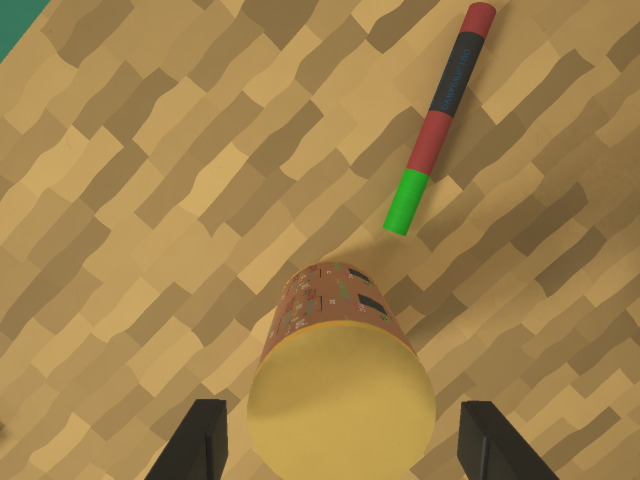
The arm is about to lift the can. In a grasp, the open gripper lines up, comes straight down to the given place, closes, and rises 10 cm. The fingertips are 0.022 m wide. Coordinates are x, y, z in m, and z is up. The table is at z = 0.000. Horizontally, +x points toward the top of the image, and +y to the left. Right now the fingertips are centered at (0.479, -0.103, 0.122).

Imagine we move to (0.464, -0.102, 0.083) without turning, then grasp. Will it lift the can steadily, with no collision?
Yes

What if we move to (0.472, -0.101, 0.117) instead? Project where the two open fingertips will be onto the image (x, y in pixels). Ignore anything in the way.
(226, 433) and (446, 434)

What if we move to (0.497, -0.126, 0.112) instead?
(296, 366) and (514, 367)

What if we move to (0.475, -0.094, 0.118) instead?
(206, 428) and (429, 430)

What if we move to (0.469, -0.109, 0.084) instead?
(262, 389) and (438, 390)
